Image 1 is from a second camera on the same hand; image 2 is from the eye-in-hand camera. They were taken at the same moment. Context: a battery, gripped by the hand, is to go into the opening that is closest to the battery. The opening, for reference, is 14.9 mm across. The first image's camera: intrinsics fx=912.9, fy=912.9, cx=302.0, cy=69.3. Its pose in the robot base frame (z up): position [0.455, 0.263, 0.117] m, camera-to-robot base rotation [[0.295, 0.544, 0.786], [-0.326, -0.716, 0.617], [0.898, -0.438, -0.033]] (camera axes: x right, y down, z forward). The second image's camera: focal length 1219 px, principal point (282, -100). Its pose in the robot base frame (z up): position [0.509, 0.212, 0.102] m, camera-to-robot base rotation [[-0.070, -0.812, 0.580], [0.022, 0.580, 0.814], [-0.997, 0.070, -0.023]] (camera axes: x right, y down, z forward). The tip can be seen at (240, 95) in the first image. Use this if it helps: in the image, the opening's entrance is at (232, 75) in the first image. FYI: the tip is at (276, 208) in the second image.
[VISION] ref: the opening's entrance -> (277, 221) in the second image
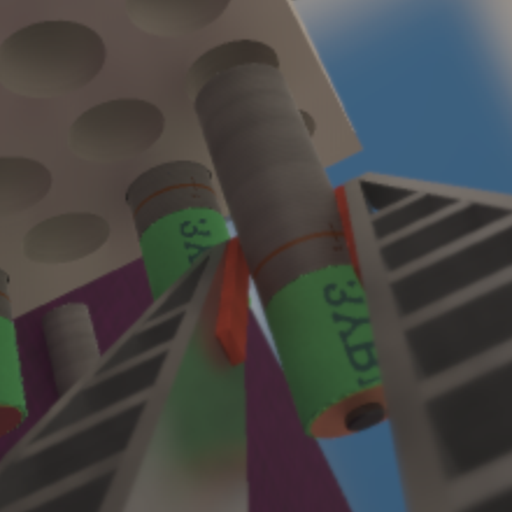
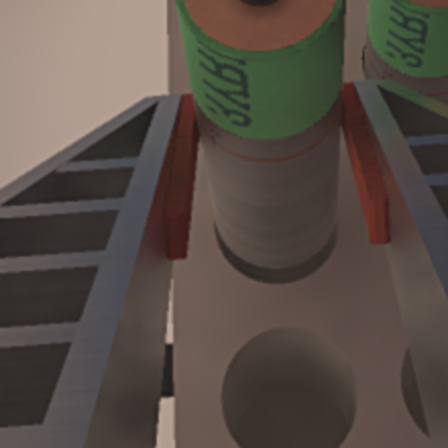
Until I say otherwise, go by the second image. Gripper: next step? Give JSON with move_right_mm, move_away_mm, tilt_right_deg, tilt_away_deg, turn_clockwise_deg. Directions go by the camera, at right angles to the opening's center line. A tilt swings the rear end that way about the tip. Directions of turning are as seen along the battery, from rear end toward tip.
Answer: {"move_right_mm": 0.0, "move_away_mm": 0.0, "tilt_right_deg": 0, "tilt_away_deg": 0, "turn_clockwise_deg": 0}

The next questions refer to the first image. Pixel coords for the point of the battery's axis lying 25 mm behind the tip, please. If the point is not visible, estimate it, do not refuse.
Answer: (293, 233)

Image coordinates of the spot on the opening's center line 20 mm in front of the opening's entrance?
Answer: (272, 178)

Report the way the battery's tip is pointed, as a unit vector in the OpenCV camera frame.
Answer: [-0.33, -0.72, 0.62]

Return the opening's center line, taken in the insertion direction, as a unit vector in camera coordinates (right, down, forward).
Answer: [-0.33, -0.72, 0.62]

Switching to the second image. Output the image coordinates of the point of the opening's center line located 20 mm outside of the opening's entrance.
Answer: (272, 152)

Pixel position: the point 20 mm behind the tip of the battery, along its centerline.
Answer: (270, 135)

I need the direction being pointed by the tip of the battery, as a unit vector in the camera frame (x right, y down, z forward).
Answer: [0.02, 0.58, 0.81]

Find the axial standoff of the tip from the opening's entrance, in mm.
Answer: 4

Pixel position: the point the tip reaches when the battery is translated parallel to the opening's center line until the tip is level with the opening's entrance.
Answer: (276, 221)

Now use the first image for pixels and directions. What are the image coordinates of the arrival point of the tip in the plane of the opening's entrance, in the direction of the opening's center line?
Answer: (232, 75)
